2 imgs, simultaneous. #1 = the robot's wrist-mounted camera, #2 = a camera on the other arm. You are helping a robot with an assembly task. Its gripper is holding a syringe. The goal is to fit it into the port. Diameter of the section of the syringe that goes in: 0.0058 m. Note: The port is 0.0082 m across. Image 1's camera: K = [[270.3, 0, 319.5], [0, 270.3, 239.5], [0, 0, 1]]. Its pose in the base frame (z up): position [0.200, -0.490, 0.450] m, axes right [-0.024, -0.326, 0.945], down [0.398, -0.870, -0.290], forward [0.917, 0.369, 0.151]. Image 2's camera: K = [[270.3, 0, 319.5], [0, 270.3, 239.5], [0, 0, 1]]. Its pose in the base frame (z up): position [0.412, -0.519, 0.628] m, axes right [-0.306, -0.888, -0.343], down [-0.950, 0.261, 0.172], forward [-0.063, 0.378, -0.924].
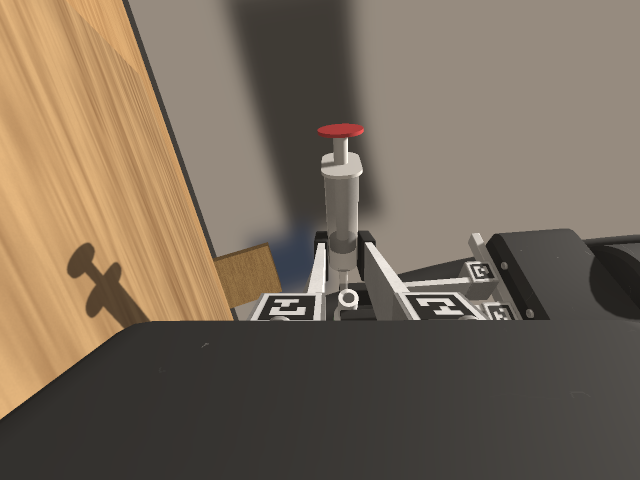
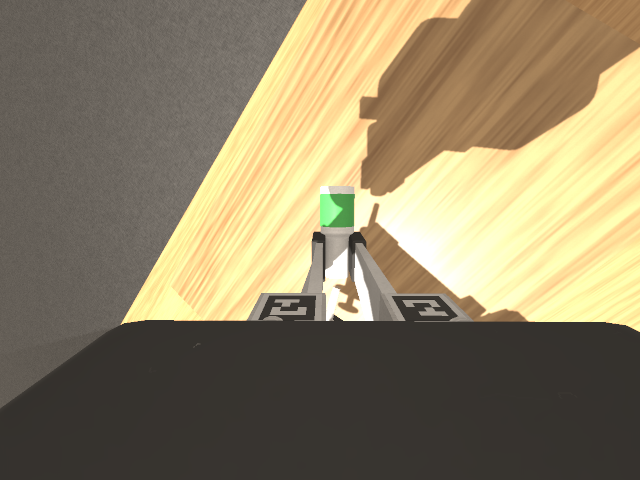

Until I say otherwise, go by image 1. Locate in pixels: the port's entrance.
(348, 297)
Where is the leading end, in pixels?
(343, 292)
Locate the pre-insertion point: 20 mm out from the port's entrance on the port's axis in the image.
(349, 281)
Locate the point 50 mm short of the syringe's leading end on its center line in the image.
(342, 225)
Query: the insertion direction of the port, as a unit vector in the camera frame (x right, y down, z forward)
[0.03, 0.66, 0.75]
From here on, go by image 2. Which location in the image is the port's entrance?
(336, 276)
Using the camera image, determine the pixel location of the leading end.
(336, 287)
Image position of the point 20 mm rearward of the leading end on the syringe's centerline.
(328, 317)
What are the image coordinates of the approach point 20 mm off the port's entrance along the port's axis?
(336, 308)
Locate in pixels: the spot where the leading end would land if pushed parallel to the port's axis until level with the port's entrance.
(337, 274)
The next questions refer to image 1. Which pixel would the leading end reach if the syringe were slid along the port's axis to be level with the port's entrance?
(343, 298)
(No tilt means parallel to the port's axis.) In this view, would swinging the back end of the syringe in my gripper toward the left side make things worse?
Yes
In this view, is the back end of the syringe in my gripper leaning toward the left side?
Yes
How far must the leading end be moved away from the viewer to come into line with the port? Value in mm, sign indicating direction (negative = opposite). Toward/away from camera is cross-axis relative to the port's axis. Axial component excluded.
0.7
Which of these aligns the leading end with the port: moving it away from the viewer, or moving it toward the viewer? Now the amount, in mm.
Away, 0.7 mm
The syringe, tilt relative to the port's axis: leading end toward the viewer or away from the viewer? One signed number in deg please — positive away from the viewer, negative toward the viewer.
-14
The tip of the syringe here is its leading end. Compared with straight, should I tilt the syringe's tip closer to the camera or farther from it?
Farther from the camera.
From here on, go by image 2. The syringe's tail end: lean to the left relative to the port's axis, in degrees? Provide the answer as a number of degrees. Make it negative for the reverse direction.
14
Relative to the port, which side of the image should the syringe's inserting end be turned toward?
Left
